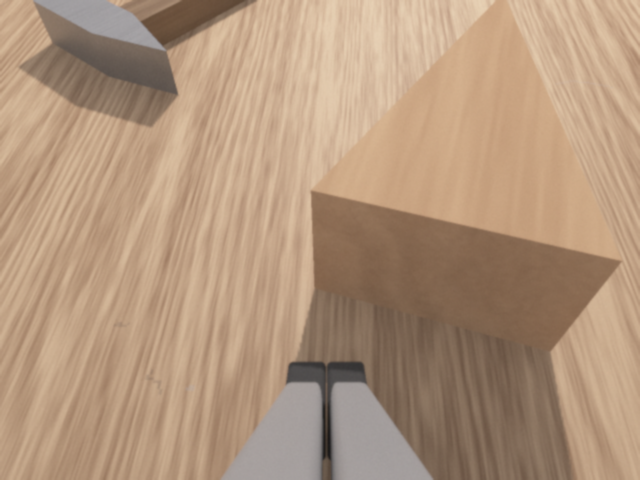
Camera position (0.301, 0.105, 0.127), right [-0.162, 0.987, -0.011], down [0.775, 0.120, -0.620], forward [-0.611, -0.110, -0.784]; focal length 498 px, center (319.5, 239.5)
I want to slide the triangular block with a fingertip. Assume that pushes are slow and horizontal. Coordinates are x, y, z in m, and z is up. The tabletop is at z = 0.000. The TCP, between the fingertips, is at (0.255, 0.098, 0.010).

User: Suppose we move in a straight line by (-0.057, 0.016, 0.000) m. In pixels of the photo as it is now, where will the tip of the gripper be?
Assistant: (405, 218)

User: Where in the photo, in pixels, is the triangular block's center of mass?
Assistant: (460, 178)

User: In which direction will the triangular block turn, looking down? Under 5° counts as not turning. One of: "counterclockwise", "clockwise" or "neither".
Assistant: clockwise
